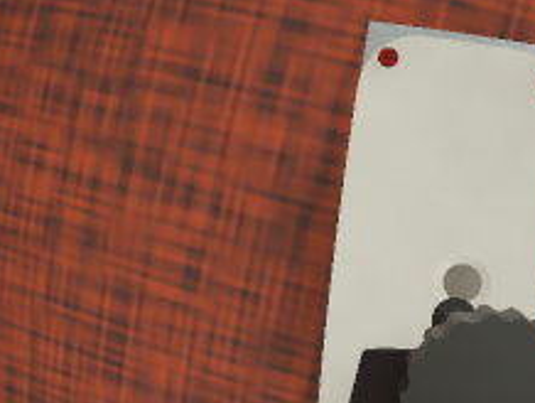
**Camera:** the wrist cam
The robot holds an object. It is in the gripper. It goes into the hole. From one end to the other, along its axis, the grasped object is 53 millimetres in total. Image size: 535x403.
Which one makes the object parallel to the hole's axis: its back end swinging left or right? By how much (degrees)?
Left, 8°
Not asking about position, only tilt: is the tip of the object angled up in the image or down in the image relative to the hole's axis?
Down
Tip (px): (454, 319)
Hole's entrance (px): (462, 284)
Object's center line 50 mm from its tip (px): (491, 401)
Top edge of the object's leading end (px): (453, 297)
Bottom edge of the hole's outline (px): (462, 303)
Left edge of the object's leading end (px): (431, 319)
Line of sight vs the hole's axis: 11°
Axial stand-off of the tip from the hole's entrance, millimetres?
Can't tell exactly from nearly end-on: roughly 16 to 33 mm. A side view would help.
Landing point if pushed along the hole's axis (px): (462, 287)
